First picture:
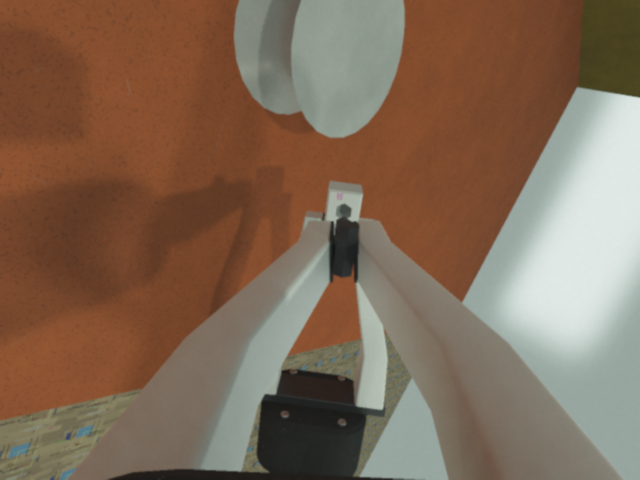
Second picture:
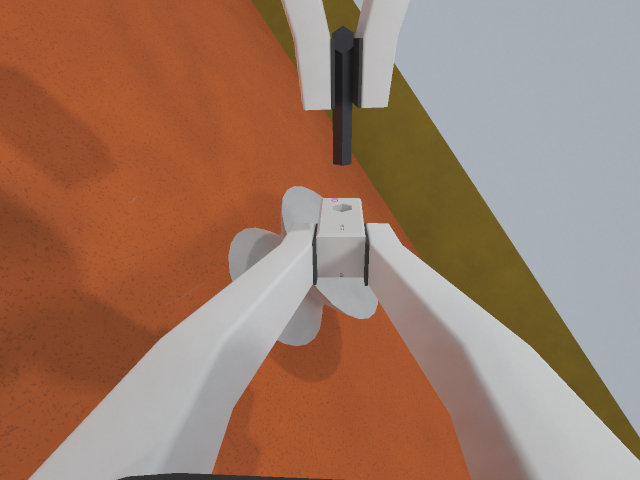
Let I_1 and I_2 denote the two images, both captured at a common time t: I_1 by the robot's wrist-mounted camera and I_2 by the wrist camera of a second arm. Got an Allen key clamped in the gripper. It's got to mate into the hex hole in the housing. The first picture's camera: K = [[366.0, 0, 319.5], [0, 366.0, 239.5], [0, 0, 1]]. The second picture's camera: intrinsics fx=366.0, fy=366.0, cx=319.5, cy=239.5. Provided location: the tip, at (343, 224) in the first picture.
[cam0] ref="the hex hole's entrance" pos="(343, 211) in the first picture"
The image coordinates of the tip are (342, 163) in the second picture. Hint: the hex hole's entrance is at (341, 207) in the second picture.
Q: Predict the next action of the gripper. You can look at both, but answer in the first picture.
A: It's lined up and straight, so guide it straight in.
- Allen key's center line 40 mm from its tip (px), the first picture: (343, 259)
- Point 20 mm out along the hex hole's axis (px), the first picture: (343, 225)
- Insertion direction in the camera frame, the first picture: [0.06, -0.38, 0.92]
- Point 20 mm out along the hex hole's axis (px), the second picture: (342, 160)
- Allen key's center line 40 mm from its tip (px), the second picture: (342, 48)
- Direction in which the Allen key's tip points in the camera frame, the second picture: [0.02, 0.88, 0.47]
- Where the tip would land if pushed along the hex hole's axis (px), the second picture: (341, 207)
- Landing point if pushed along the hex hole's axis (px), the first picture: (343, 211)
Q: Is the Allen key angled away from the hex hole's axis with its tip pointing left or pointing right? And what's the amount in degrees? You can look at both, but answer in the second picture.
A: 0°
